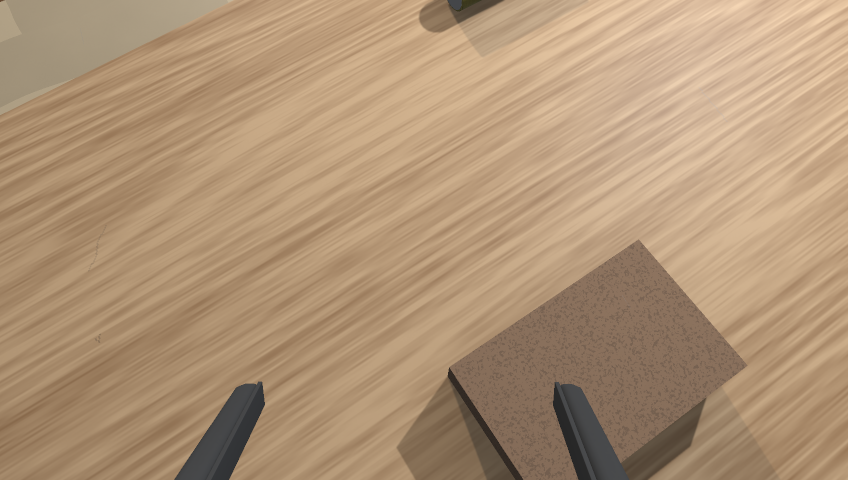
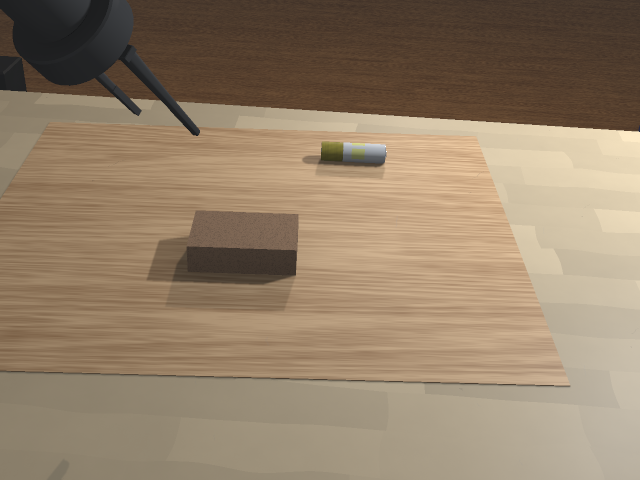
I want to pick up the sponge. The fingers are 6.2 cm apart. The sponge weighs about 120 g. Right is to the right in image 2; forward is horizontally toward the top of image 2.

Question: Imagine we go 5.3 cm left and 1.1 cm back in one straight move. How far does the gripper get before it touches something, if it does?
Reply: All the way
